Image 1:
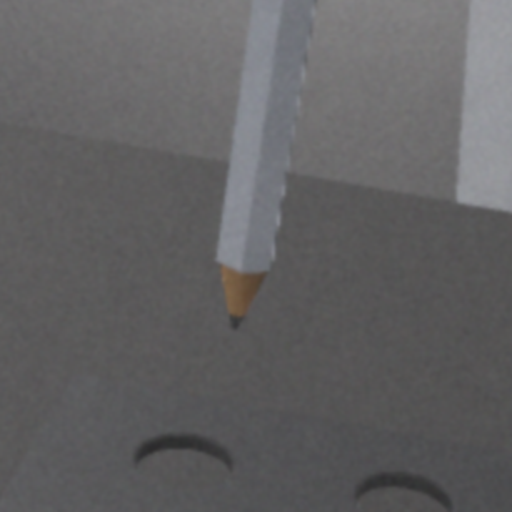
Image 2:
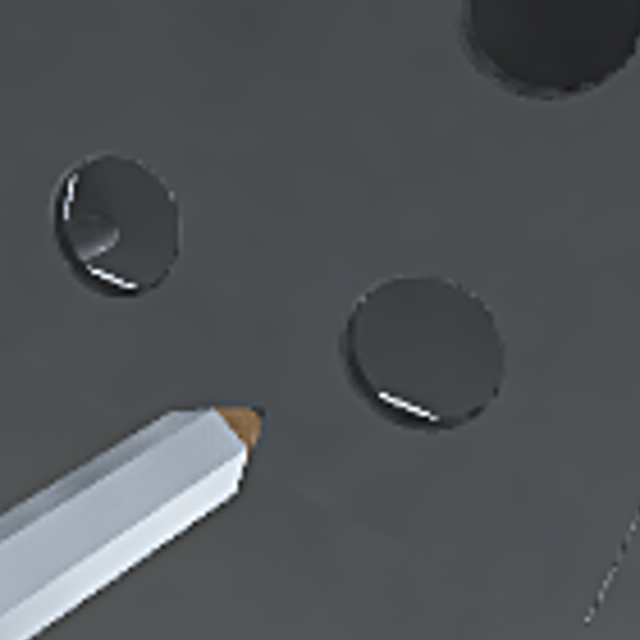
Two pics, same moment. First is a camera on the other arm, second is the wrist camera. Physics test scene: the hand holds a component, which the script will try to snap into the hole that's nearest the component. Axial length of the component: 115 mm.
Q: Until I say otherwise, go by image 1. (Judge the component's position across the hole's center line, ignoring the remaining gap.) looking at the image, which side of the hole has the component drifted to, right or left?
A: right
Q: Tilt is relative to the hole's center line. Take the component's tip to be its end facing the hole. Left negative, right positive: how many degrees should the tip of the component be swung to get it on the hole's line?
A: 3°
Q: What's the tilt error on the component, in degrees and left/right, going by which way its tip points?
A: 3° left
